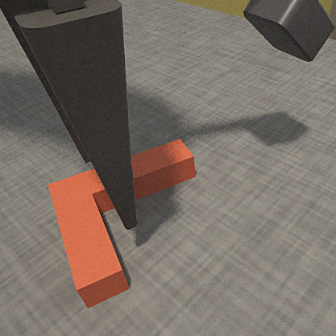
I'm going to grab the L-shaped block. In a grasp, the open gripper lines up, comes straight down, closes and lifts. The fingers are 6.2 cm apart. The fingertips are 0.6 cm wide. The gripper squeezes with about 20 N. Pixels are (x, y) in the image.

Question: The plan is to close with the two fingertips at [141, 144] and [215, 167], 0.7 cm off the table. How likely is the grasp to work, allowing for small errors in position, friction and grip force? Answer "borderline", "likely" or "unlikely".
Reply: unlikely
